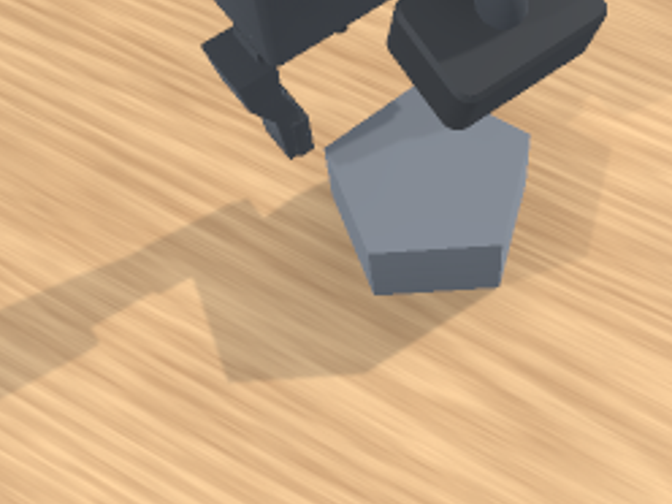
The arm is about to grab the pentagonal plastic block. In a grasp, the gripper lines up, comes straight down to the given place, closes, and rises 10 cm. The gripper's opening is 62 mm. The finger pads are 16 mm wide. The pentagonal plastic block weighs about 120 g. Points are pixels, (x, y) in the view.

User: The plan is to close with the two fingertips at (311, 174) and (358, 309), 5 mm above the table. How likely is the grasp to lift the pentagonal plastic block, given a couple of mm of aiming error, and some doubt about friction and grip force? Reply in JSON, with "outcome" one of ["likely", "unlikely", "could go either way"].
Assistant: {"outcome": "could go either way"}
